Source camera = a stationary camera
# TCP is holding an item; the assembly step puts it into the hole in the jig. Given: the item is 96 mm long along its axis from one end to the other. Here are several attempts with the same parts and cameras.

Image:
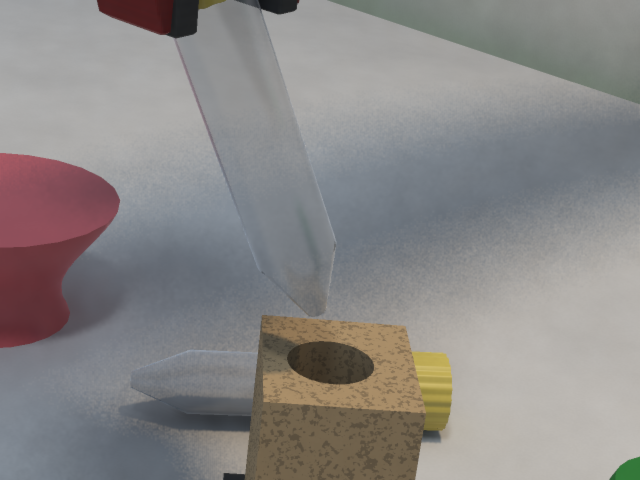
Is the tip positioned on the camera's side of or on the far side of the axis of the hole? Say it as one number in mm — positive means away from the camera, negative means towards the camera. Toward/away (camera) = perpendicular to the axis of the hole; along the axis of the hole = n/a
3

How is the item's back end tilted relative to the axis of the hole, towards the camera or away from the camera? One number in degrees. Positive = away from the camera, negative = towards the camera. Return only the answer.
-12
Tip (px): [316, 310]
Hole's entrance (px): [330, 362]
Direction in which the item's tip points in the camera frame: [0.27, 0.81, 0.52]

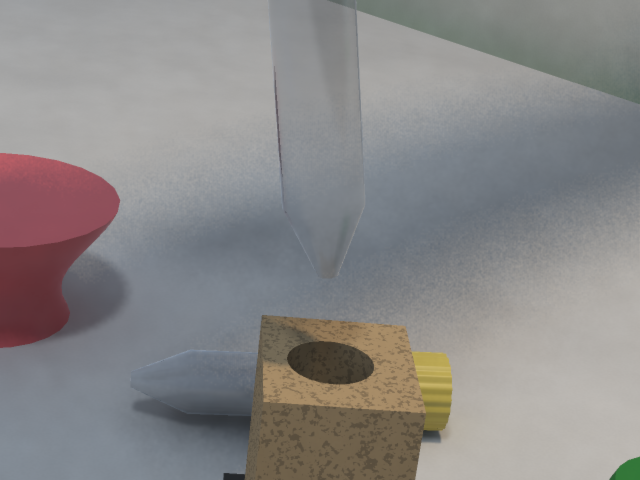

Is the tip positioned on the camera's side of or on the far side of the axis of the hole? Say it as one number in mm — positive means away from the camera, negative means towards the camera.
2

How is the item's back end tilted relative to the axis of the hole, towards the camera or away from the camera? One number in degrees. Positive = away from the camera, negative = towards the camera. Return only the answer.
3
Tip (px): [327, 274]
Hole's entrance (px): [330, 362]
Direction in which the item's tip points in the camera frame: [0.06, 0.94, 0.34]
